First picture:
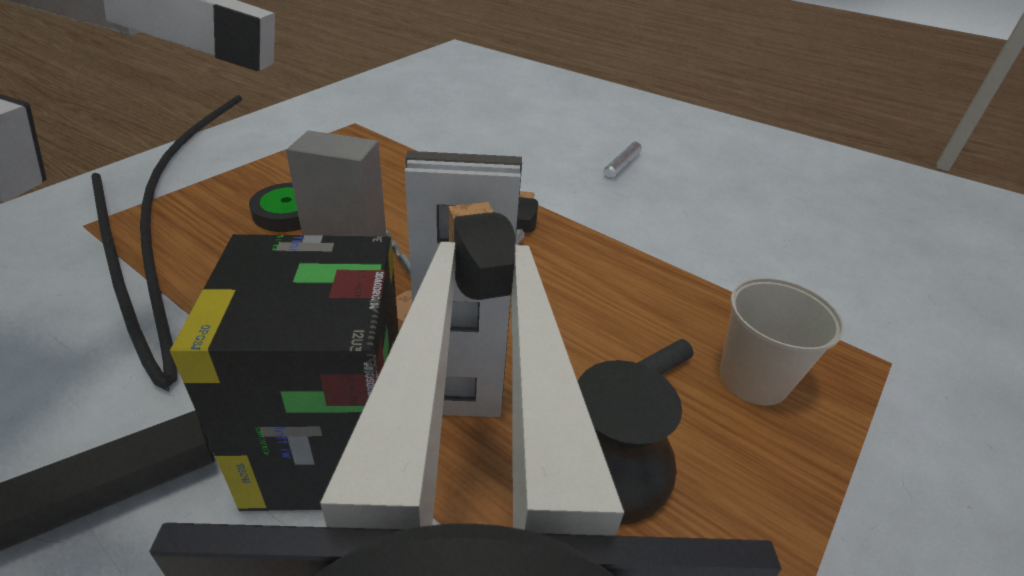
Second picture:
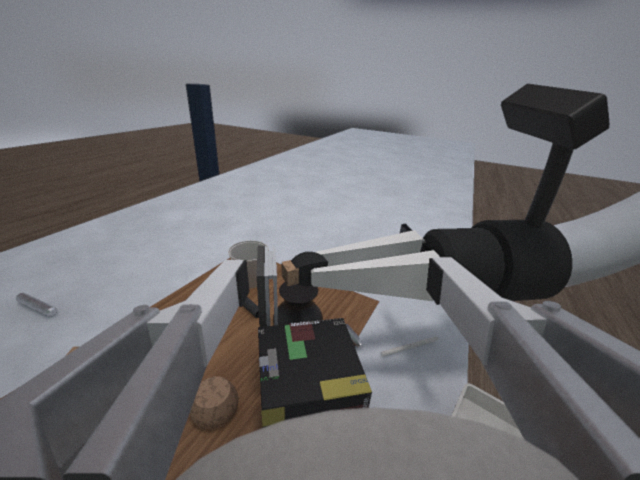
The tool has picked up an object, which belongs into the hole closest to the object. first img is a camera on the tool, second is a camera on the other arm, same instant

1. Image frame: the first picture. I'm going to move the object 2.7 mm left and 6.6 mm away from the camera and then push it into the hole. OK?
Not yet. Tilt the object's back end 17° left, pivoting on its tip. Then make that move, and slide it straight in.
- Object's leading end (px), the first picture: (467,220)
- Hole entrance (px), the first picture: (459,225)
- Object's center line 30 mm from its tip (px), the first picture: (491,272)
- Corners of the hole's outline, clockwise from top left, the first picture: (438,206), (481,208), (480,243), (438,241)
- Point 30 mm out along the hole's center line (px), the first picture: (454,276)
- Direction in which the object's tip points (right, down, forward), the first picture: [-0.29, -0.62, 0.73]
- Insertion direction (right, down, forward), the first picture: [0.00, -0.63, 0.78]
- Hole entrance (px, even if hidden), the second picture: (276,283)
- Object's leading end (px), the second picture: (284,273)
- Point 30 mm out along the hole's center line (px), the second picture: (314,281)
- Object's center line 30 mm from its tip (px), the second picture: (319,266)
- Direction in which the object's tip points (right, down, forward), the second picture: [-0.90, 0.17, -0.41]
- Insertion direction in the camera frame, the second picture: [-0.99, 0.03, -0.16]
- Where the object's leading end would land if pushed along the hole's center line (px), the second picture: (276,274)
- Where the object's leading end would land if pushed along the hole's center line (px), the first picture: (468,210)
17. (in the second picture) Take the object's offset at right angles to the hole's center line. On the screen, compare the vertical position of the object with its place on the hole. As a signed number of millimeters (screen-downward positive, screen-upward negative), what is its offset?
-7.0 mm
